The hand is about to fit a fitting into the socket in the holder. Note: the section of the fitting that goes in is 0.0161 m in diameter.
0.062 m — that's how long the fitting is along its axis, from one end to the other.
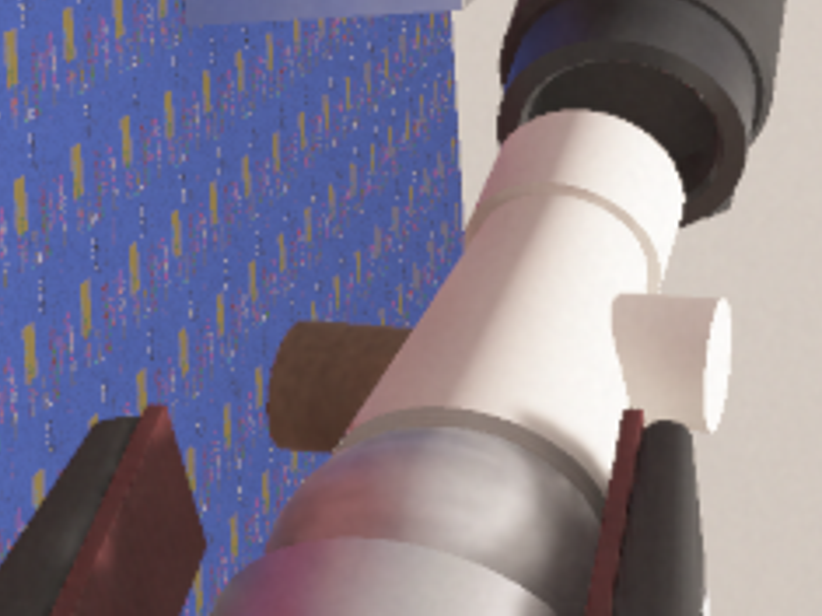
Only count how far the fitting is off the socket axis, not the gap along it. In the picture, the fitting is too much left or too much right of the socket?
Too much left
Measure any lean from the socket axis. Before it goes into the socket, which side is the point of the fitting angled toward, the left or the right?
It's angled toward the right.
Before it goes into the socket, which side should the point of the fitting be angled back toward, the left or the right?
It should be angled back toward the left.
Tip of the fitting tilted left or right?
Right
